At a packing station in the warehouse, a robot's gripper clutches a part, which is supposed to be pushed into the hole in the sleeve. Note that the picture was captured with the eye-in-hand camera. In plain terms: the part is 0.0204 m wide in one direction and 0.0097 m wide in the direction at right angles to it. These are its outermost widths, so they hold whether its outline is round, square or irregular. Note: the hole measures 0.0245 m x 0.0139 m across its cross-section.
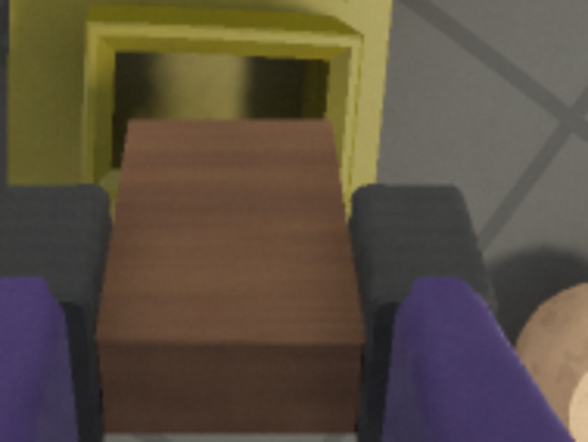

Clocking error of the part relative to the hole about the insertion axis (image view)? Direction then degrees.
CCW 4 deg
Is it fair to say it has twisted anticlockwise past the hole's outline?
Yes
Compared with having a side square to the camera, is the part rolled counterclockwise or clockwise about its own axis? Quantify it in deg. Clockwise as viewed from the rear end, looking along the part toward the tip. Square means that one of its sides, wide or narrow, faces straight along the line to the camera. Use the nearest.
0°
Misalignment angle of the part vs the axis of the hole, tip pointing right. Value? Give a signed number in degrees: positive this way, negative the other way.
5
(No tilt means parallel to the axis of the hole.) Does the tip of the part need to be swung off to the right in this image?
No.
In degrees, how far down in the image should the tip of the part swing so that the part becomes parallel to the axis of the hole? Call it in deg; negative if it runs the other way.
16
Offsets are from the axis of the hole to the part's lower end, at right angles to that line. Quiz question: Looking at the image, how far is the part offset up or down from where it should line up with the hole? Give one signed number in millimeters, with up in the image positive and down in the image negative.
-2 mm
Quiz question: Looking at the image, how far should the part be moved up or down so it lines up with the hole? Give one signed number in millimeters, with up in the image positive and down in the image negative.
+2 mm
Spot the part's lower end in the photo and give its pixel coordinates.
(230, 160)
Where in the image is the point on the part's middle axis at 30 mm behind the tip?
(230, 341)
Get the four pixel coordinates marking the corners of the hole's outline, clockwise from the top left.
(114, 53), (333, 63), (323, 180), (110, 173)
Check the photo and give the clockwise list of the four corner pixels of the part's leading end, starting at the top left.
(129, 119), (331, 119), (327, 201), (133, 201)
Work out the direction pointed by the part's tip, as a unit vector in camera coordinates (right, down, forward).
[0.00, -0.60, 0.80]
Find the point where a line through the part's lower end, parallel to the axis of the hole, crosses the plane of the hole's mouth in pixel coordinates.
(220, 133)
